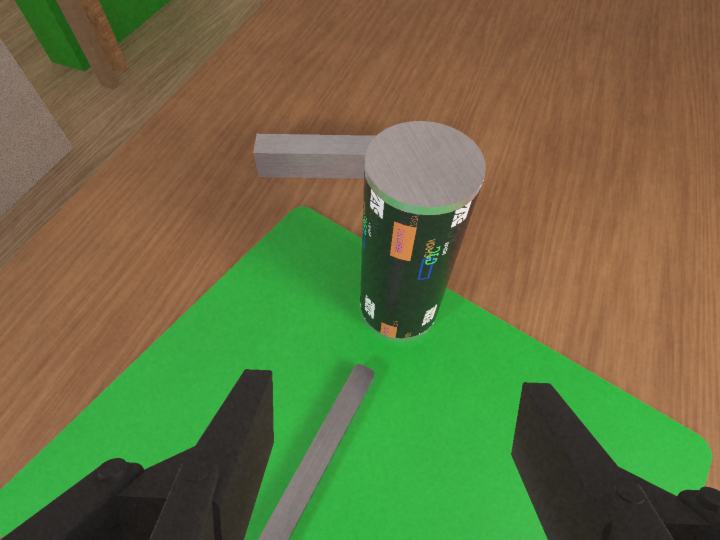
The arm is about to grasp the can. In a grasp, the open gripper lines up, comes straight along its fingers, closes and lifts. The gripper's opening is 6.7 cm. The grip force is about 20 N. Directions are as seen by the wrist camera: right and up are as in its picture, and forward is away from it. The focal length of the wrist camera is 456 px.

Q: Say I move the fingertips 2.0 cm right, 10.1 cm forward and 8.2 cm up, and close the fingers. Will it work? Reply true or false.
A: true

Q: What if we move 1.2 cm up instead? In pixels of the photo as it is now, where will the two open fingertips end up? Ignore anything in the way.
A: (274, 364) and (518, 375)

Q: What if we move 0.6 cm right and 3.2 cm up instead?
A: (296, 292) and (539, 303)

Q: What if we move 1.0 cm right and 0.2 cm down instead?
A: (310, 414) and (553, 426)

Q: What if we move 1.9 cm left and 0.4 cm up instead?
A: (205, 393) and (448, 405)

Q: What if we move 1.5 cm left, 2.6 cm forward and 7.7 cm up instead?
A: (241, 152) and (443, 161)

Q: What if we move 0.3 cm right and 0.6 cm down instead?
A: (285, 430) and (529, 442)

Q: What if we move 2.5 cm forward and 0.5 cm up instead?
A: (287, 369) and (490, 379)

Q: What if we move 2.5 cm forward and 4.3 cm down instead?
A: (287, 514) and (490, 524)
